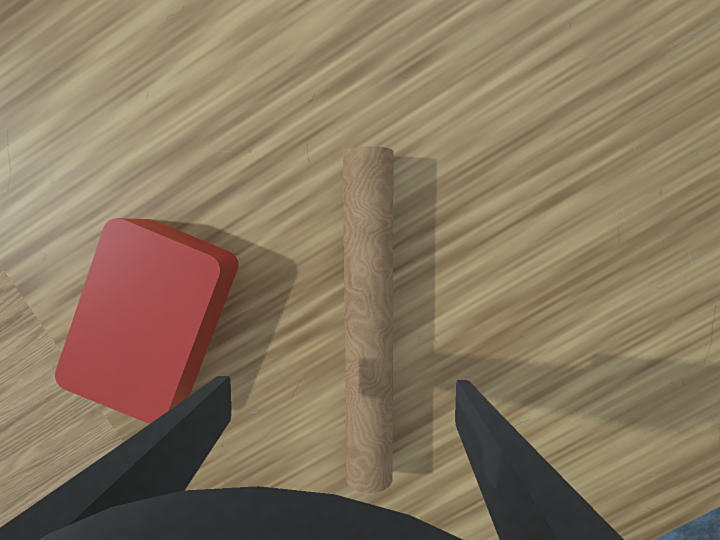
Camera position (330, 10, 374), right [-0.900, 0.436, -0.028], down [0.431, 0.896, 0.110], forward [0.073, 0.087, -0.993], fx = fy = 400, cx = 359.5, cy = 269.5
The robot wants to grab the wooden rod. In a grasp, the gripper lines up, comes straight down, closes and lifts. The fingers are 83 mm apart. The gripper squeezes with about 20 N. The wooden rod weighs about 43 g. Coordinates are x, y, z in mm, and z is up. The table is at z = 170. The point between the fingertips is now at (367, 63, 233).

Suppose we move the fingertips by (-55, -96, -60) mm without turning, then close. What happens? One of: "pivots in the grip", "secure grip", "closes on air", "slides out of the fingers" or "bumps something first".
closes on air

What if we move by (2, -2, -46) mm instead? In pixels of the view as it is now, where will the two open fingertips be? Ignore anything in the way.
(258, 354) and (429, 356)

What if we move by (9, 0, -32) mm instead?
(238, 374) and (422, 377)

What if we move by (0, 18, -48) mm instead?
(281, 386) and (449, 389)

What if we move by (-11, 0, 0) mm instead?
(256, 385) and (482, 389)
